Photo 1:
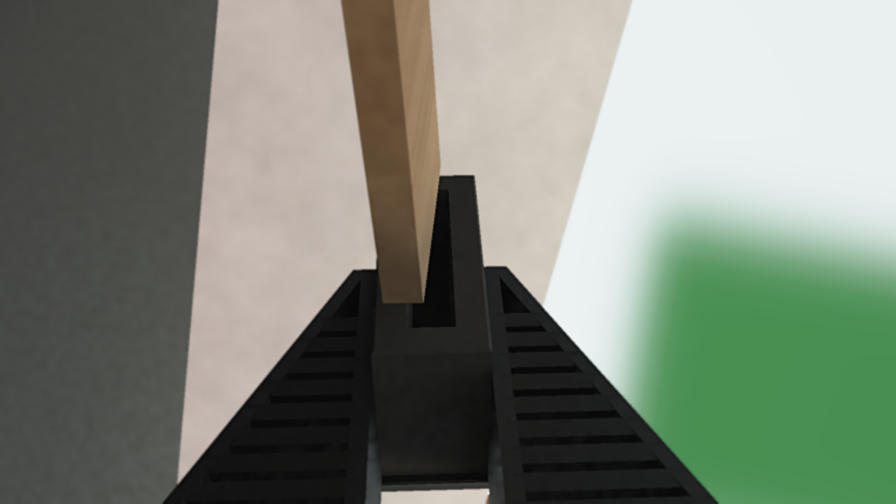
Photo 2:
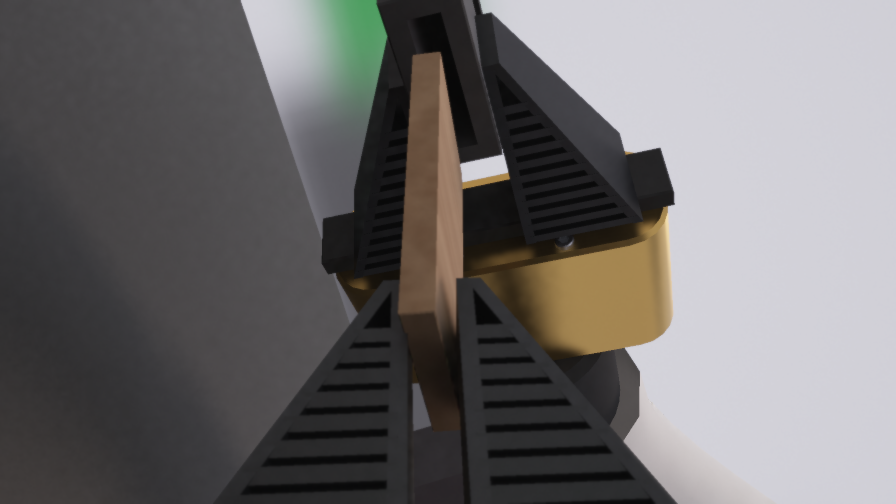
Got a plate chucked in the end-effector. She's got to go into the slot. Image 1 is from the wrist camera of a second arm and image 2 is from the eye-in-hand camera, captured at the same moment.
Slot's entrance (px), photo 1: (429, 251)
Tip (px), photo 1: (414, 228)
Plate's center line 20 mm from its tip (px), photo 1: (402, 104)
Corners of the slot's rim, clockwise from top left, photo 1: (407, 190), (448, 189), (456, 326), (406, 328)
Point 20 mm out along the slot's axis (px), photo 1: (426, 135)
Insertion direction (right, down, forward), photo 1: [0.00, 0.78, 0.63]
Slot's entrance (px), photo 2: (444, 86)
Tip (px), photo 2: (439, 118)
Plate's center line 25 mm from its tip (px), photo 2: (437, 205)
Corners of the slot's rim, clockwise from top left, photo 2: (406, 20), (440, 12), (477, 144), (447, 150)
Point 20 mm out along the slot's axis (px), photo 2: (448, 148)
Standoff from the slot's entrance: 6.5 mm
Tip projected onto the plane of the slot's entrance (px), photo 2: (438, 99)
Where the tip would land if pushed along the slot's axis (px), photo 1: (416, 263)
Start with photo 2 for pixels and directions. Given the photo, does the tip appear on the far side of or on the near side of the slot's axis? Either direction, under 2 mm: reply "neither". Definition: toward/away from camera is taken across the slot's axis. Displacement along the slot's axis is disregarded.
Far side
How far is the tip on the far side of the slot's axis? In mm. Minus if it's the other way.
+3.1
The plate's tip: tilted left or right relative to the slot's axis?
Right
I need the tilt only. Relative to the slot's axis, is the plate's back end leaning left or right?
Left
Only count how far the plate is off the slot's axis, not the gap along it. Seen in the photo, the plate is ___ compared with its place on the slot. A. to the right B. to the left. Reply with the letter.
B
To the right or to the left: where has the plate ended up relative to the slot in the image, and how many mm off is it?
To the left, 1.4 mm
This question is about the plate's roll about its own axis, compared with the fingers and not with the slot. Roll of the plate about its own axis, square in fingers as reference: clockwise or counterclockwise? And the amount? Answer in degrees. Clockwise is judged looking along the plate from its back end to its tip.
8 degrees counterclockwise
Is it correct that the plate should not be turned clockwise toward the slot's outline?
Yes
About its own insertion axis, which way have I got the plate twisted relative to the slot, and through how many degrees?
Clockwise, through 6 degrees.
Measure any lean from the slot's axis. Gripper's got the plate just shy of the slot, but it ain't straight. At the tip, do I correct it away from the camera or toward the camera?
Away
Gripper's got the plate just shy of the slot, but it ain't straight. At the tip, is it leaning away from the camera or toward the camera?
Toward
